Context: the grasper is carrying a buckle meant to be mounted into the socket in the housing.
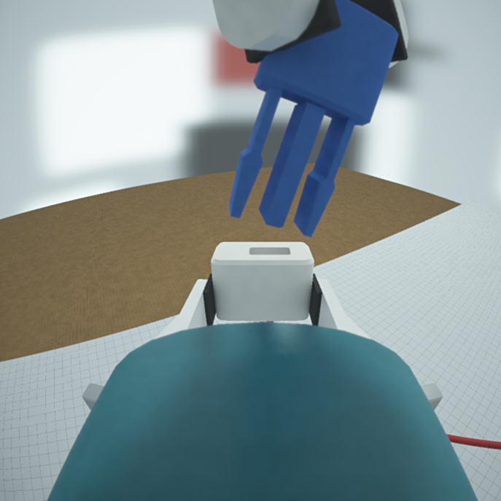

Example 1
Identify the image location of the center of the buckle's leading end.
(269, 219)

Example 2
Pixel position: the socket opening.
(269, 250)

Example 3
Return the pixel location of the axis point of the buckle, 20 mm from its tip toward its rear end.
(305, 118)

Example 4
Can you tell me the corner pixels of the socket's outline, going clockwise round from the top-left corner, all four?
(249, 247), (289, 247), (291, 254), (248, 254)

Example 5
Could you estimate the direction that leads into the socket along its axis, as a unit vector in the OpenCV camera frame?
[0.00, 0.93, 0.36]

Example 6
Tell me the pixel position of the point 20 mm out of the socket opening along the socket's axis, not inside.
(270, 205)

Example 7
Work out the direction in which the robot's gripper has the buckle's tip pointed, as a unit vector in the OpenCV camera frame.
[-0.32, 0.88, 0.34]

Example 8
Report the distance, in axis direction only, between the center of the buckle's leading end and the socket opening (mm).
31.3

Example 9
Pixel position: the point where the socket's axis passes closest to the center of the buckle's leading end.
(270, 178)

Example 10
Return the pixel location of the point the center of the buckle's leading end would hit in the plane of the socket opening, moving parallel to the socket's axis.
(267, 344)

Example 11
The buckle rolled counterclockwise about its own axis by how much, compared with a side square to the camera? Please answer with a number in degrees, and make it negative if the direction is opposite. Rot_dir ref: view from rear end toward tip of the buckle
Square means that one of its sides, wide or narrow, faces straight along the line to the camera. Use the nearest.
17

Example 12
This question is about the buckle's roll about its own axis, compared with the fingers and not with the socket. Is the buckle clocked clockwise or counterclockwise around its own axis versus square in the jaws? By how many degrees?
34 degrees clockwise

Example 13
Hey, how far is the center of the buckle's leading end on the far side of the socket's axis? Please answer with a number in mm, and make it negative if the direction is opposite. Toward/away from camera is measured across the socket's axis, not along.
-57.3

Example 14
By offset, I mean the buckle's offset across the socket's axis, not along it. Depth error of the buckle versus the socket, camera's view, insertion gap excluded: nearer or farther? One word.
nearer

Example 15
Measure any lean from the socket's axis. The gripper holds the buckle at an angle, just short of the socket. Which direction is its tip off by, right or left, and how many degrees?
Left, 18 degrees

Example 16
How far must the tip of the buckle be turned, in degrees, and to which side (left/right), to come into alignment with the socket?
18 degrees, right

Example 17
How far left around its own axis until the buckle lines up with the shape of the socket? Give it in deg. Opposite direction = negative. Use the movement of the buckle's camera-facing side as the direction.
10

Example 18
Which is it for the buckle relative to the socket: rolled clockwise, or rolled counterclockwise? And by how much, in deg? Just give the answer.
10 degrees counterclockwise
